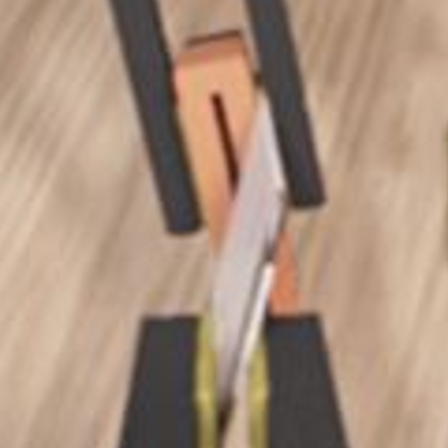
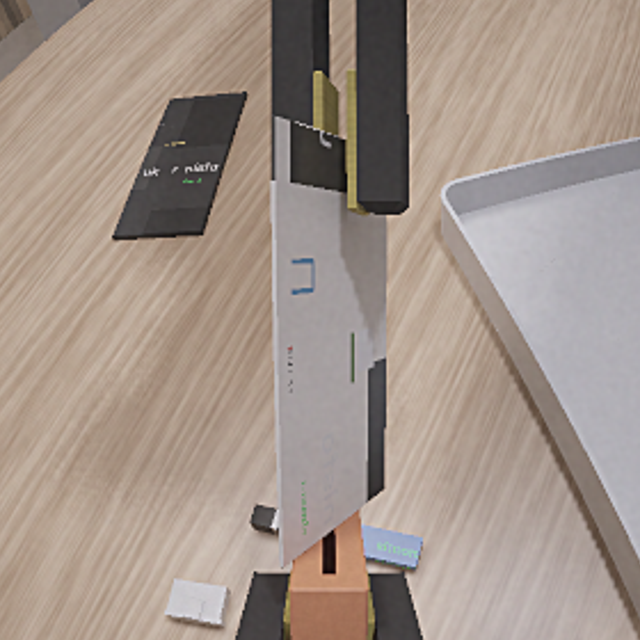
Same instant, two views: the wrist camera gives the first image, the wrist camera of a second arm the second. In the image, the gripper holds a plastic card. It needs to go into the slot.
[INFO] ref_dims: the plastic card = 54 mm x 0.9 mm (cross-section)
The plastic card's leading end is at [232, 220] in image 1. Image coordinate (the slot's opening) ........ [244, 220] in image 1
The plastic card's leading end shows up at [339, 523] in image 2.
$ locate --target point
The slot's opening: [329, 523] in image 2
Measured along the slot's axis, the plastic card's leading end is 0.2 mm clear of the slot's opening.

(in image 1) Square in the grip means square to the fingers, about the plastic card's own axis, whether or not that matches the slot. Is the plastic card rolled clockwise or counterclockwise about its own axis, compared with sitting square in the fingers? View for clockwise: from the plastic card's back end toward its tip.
clockwise
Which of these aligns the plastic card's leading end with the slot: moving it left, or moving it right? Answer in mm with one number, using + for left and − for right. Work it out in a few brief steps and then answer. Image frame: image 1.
Tip at [232, 220], slot at [244, 220]
Gap along the axis ≈ 0.2 mm
Pushed straight in, it lands at [232, 220]
Its miss has a component of 11.9 px left
Scale that way ≈ 4.77 px/mm
Offset = 11.9 / 4.77 = 2.5 mm
=> -2.5
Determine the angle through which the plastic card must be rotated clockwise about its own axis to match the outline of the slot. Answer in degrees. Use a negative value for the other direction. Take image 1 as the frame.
-26
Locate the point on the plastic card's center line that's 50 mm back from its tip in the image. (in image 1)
[234, 303]
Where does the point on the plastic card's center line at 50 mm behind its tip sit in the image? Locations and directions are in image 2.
[338, 303]
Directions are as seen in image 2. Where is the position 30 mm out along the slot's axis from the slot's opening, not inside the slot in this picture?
[329, 395]
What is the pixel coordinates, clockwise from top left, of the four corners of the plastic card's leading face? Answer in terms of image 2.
[283, 565], [379, 490], [382, 491], [287, 565]
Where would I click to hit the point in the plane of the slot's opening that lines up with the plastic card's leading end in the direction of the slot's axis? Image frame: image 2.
[339, 524]
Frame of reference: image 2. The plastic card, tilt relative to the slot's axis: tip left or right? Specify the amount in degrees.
0 degrees
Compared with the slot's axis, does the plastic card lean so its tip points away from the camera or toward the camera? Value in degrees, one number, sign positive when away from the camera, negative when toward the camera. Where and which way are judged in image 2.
0
